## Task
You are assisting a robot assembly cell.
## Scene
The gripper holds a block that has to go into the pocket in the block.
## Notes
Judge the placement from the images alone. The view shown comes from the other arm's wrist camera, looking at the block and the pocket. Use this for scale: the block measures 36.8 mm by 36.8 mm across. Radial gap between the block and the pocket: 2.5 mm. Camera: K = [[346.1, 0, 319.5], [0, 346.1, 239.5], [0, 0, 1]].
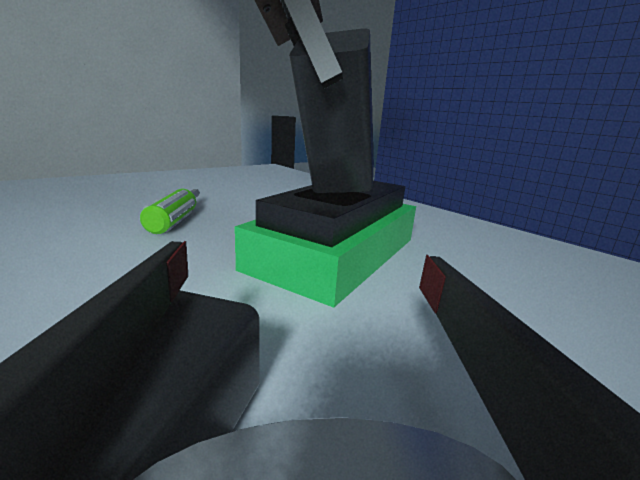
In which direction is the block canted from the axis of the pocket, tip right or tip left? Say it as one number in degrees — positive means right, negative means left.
9
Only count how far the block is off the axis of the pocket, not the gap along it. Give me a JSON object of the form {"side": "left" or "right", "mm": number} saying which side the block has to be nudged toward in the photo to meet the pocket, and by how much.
{"side": "left", "mm": 5.9}
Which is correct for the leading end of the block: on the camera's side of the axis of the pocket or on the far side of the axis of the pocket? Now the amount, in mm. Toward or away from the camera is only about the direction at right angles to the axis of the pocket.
Hard to tell from this view: somewhere between 11.0 mm to the camera's side and 1.0 mm to the far side. A closer look or another angle would help.
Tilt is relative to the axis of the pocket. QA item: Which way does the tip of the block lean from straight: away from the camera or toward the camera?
The tip leans 23° away from the camera.
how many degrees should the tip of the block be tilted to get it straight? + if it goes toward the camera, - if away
+23°
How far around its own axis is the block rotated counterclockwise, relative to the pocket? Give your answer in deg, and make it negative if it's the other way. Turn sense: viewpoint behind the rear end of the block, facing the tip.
23
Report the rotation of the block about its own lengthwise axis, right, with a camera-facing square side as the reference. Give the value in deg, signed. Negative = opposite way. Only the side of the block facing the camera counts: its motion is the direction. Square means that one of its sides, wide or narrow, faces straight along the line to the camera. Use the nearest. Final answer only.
-8
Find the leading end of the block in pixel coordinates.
(344, 175)
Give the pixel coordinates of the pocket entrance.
(333, 195)
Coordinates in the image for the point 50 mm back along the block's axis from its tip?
(336, 96)
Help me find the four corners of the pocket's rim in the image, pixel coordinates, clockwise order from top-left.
(288, 194), (322, 185), (375, 195), (346, 207)
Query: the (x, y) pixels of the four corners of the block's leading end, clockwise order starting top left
(319, 161), (374, 158), (372, 191), (311, 193)
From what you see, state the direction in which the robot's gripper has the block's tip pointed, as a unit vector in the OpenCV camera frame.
[0.13, 0.72, 0.68]
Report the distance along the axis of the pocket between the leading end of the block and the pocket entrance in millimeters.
14.2 mm
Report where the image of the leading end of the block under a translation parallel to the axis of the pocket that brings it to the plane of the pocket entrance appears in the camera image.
(342, 197)
